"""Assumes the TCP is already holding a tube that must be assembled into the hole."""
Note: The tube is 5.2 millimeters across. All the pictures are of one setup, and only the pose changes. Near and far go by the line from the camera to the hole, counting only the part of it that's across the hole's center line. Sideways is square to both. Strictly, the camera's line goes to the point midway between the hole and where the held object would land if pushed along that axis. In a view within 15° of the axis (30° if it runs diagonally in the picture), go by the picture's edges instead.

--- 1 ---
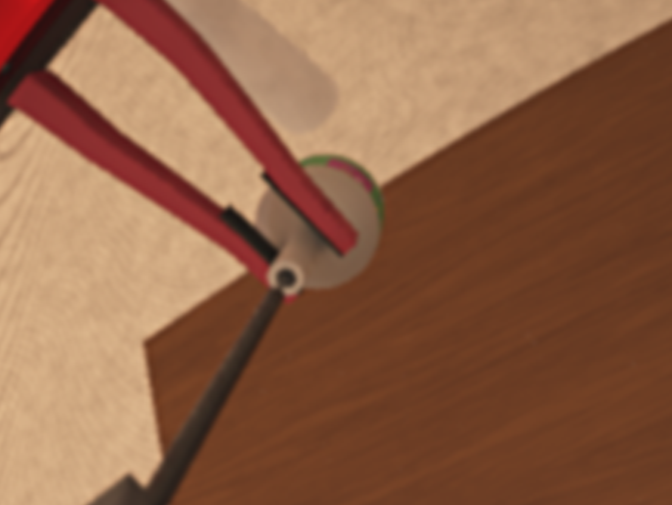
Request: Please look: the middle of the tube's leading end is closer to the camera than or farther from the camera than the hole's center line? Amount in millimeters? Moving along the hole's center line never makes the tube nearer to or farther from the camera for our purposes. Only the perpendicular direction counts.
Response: 0.2 mm closer

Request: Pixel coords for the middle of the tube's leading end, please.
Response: [276, 294]

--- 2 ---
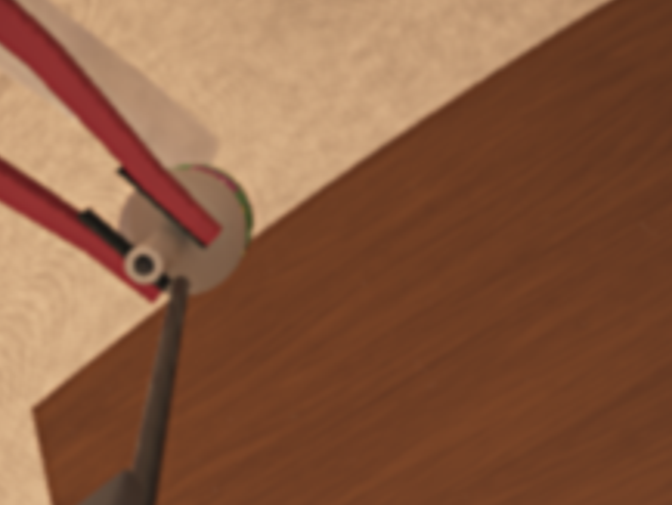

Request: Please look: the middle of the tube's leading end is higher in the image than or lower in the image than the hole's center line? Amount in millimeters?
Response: 5.2 mm lower

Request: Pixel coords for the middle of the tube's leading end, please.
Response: [181, 284]

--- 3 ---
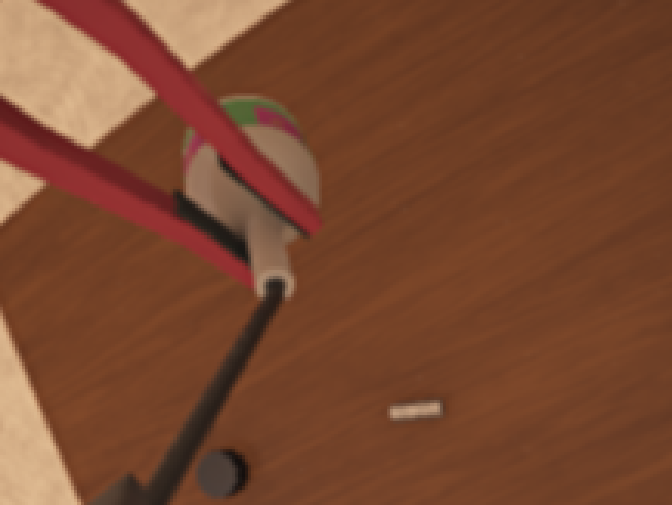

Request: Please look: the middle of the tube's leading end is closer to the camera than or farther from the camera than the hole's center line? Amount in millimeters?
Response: 0.3 mm farther

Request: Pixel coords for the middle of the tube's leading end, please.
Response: [276, 293]

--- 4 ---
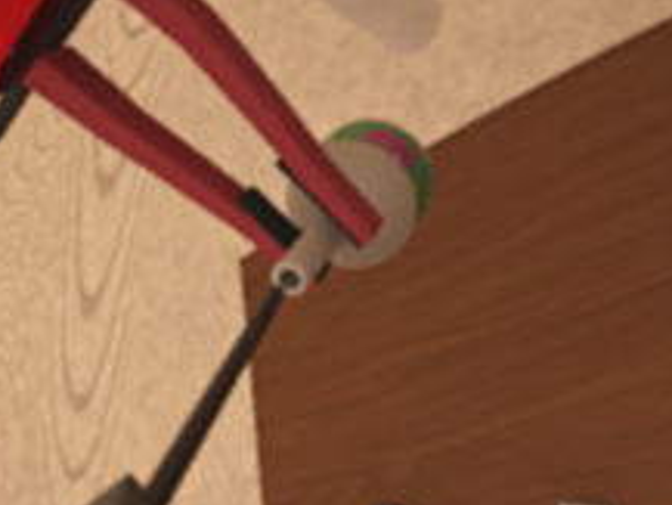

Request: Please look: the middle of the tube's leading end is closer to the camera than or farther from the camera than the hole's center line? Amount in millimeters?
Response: 1.1 mm farther

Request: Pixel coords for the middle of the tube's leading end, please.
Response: [276, 293]

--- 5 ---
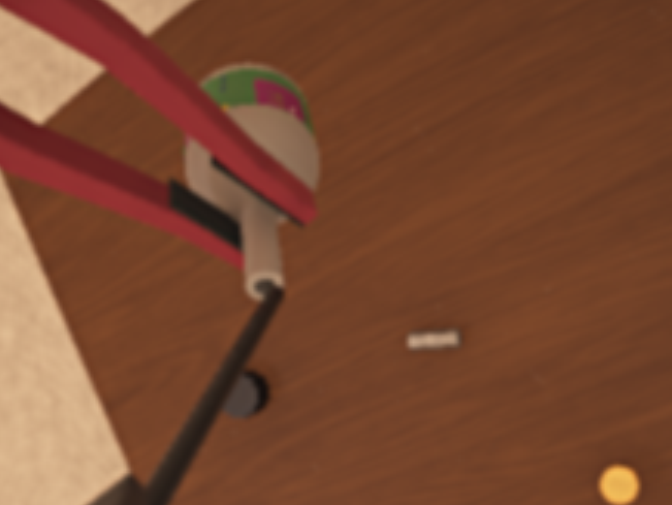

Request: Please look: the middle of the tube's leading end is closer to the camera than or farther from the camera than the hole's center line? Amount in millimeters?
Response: 3.4 mm closer

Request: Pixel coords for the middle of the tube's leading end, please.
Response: [276, 293]
